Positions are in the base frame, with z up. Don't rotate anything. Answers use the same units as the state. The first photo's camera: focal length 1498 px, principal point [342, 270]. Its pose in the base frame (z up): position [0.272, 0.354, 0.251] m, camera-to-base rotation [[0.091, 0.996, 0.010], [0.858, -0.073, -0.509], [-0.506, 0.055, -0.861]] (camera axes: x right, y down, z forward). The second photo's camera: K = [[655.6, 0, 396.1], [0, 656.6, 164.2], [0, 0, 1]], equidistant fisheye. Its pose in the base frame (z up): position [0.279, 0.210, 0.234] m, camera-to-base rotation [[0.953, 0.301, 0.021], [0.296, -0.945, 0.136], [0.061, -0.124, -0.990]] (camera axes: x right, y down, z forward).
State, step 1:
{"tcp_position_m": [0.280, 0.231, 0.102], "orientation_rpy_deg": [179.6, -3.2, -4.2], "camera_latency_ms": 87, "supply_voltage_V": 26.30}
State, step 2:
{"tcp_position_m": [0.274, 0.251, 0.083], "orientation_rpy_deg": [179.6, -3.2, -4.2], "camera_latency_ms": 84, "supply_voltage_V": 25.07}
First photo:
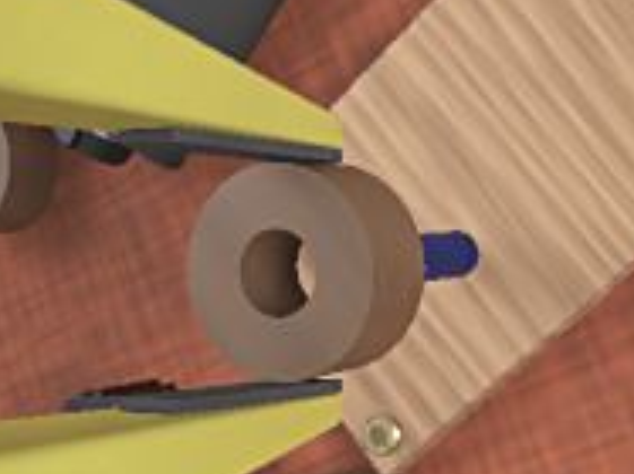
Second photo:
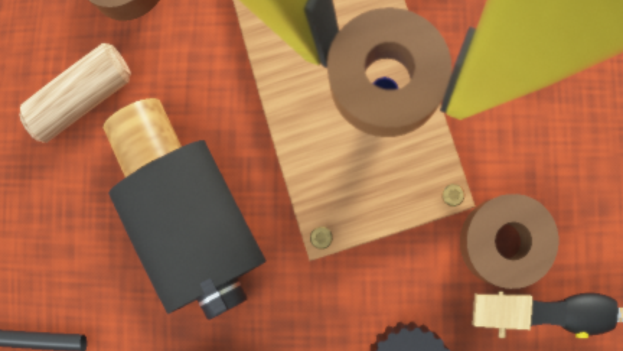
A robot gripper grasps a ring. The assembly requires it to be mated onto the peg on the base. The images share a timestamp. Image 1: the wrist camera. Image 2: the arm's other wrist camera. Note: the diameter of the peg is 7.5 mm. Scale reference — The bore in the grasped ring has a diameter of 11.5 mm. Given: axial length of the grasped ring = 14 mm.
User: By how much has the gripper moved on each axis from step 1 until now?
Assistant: [-0.006, 0.020, -0.019]
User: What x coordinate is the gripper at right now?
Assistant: 0.274 m
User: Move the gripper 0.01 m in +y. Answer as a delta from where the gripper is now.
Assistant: [0.000, 0.010, 0.000]
